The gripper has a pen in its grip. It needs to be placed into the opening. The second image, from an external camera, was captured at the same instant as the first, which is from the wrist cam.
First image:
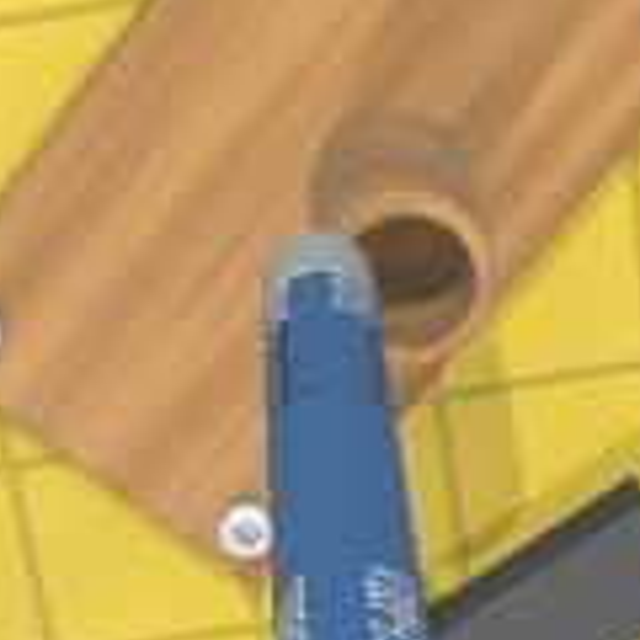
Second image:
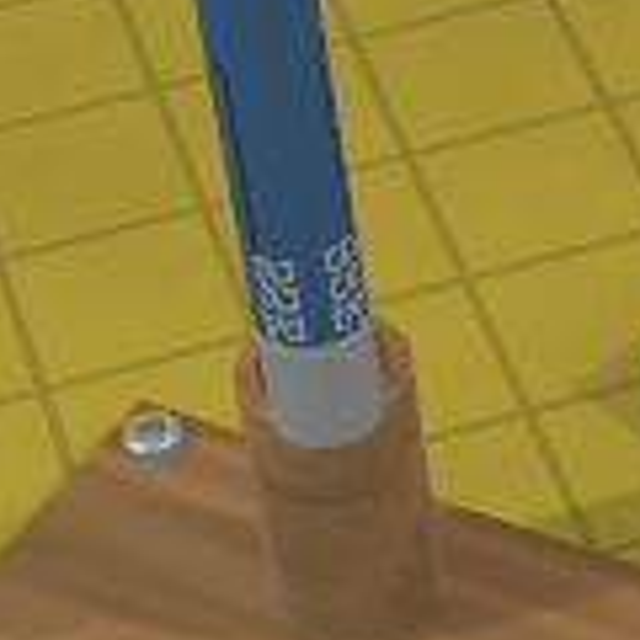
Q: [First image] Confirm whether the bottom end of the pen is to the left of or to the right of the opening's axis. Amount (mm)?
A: 8.1 mm left
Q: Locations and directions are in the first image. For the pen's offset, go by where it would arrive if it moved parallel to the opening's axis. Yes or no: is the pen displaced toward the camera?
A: Yes
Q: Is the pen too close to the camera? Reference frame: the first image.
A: Yes.
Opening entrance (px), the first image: [407, 283]
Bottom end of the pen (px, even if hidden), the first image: [317, 283]
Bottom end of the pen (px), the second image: [329, 418]
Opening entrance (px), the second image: [321, 362]
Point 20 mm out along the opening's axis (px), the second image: [293, 191]
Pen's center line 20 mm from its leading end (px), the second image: [299, 247]
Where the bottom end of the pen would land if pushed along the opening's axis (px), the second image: [329, 420]
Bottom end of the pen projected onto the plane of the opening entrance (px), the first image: [317, 282]
